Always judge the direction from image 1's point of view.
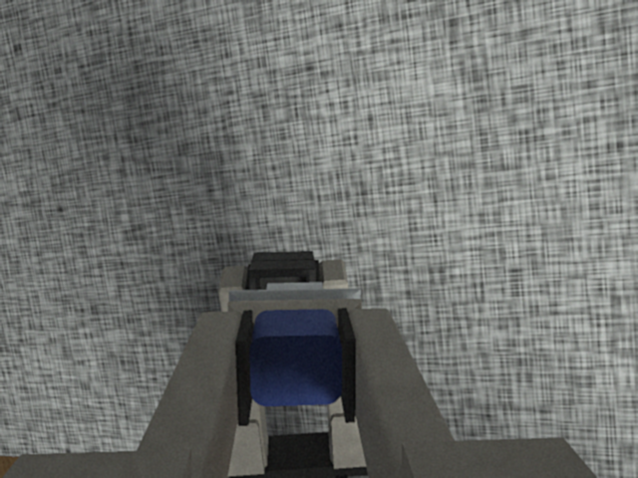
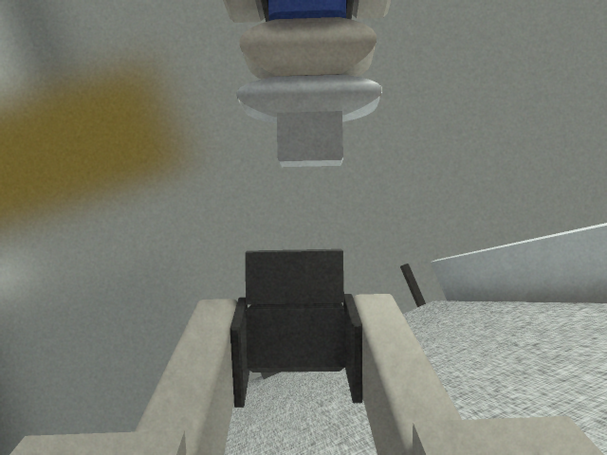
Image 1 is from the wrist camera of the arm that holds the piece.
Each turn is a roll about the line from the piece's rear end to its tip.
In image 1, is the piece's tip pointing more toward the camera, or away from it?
away
